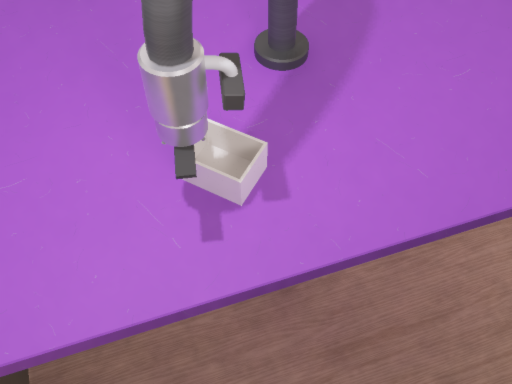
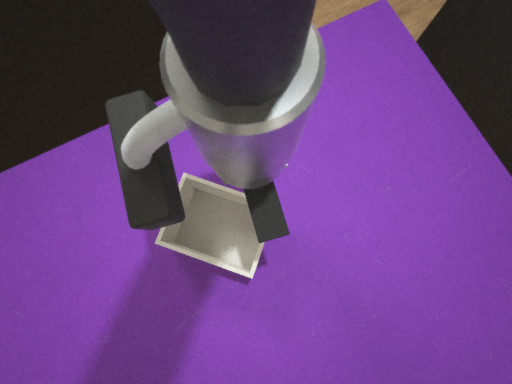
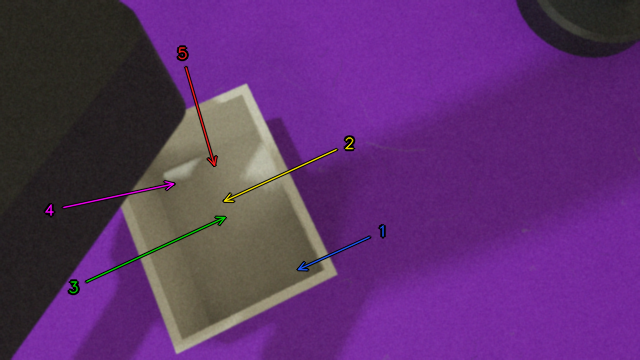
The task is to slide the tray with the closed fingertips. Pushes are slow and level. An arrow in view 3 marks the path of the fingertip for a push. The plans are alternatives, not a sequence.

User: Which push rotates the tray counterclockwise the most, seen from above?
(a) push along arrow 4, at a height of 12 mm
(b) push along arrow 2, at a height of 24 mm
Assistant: (b)
